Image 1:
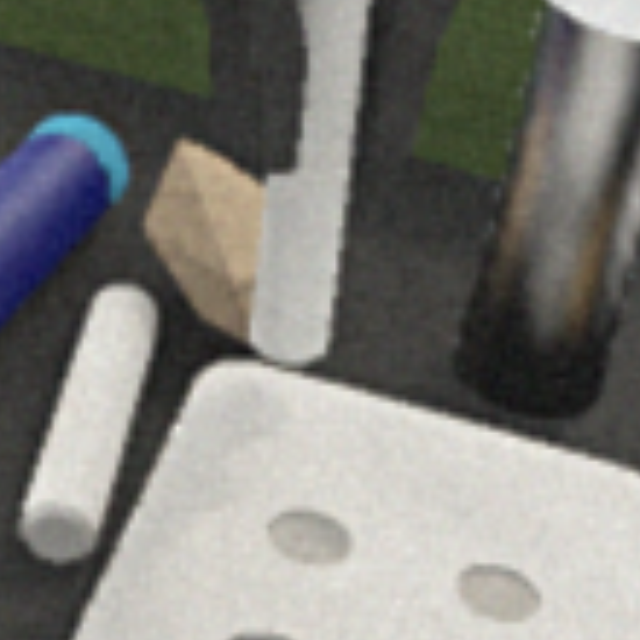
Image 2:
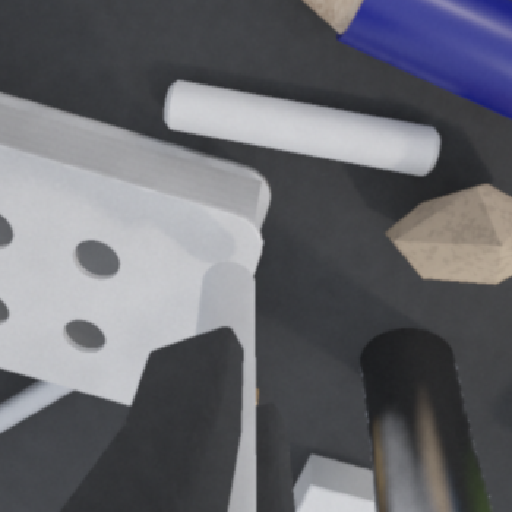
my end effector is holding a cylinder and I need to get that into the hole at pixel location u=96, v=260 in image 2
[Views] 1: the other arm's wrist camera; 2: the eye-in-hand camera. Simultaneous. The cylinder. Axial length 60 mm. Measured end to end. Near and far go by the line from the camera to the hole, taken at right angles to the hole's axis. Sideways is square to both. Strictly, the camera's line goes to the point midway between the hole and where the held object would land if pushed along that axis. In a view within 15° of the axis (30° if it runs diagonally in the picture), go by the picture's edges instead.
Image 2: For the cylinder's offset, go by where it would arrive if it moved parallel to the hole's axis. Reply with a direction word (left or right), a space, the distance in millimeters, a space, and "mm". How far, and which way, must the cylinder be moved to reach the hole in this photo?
left 28.4 mm
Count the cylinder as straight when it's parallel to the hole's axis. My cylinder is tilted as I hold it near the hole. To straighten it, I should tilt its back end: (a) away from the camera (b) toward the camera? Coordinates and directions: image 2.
a
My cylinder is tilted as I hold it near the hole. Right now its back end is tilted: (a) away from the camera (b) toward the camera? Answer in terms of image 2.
b
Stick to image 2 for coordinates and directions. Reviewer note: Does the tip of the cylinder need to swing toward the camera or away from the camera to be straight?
The tip needs to swing 6° toward the camera.
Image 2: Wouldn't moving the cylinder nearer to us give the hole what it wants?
No
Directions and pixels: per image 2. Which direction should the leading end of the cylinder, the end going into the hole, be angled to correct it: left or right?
right
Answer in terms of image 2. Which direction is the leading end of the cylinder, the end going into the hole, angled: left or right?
left
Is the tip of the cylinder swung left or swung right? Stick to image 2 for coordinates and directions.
It's swung left.
